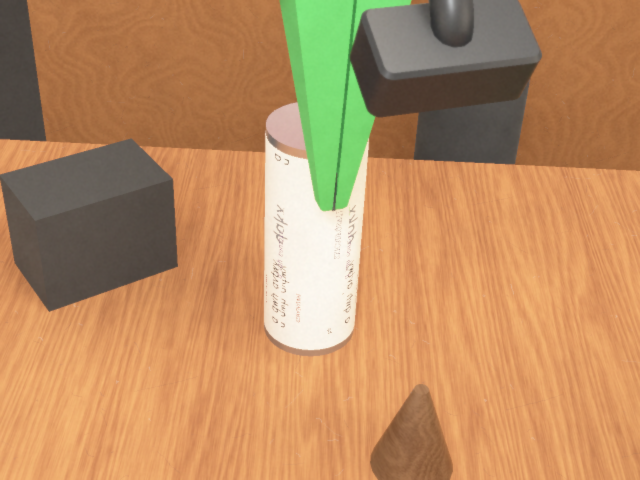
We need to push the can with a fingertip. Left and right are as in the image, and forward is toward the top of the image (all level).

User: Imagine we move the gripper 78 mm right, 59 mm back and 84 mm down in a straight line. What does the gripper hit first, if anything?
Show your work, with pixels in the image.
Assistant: Path of the gripper's tip: (330, 205) to (484, 422)
Height above the table: 116 mm to 32 mm
Nothing is in the way.
Answer: Nothing
